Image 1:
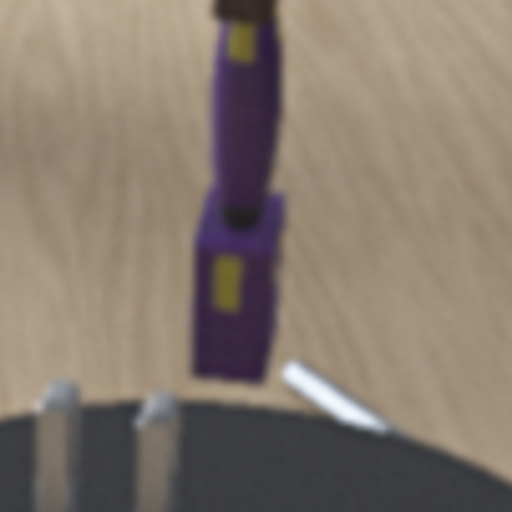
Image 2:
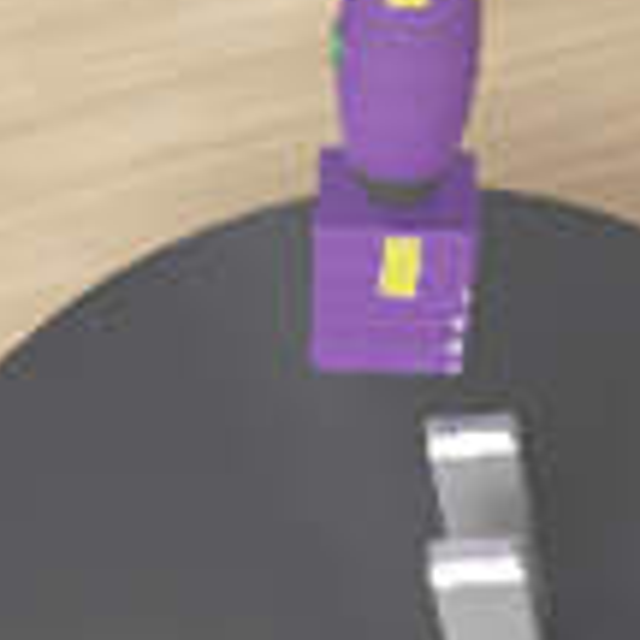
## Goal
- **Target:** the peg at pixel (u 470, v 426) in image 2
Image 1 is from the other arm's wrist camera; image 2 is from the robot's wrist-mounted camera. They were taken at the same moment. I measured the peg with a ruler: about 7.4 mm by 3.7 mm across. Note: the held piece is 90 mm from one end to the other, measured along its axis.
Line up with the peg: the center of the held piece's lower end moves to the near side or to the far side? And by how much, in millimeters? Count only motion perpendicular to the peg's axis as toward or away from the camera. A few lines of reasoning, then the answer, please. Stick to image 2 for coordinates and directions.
Image 2: lower end at (386, 331), peg at (470, 426)
Image 1: lower end at (234, 352), peg at (161, 402)
Let g be the gap along the axis, d the offset away from image 2's camera, and s the offset to the right in image 2
s ≈ -5.3 mm
In image 2 it looks 9.0 mm out along the axis: 0.6 g + 0.8 d + 0.03 s = 9.0
In image 1 it looks 6.2 mm out along the axis: 0.9 g + 0.01 d - 0.43 s = 6.2
Solving: g = 4.3 mm, d = 8.3 mm
So: 8.3 mm to the near side

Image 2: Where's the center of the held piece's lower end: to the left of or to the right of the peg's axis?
Left

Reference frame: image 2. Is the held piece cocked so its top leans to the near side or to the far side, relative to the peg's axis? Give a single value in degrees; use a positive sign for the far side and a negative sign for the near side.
-2

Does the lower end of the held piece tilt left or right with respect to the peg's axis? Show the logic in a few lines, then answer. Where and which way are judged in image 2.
Lower end at (386, 331)
30 mm back along its center line: (406, 67)
If it were straight, that would be at (325, 67)
The difference has a component of 79.7 px right
At about 13.78 px/mm, that's 79.7 / 13.78 = 5.8 mm
Its top leans asin(5.8 / 30) = 11° that way, so its lower end points left
So: Left

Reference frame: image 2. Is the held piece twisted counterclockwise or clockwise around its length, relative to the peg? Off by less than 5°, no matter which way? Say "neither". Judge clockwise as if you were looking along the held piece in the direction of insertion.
neither
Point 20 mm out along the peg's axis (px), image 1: (171, 233)
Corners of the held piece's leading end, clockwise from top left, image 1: (204, 317), (279, 325), (265, 389), (188, 380)
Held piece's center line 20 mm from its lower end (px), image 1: (242, 198)
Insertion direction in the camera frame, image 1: [-0.06, 0.83, 0.56]
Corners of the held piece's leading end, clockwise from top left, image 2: (315, 288), (458, 294), (462, 376), (311, 370)
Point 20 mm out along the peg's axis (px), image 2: (440, 265)
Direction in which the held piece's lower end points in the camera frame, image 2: [-0.02, 0.74, 0.67]
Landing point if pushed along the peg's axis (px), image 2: (394, 363)
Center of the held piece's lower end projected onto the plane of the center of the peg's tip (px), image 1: (231, 386)

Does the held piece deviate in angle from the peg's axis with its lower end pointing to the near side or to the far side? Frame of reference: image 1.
Far side
